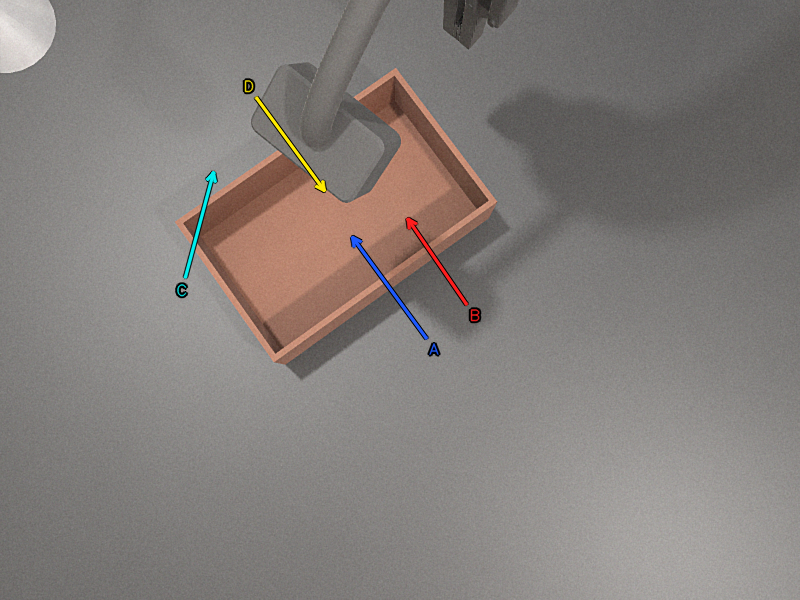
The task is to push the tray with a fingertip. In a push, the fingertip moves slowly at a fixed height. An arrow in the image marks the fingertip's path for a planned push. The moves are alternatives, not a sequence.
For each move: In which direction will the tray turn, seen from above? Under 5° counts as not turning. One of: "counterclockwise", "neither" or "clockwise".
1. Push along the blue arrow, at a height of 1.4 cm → neither
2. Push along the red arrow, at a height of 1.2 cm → counterclockwise
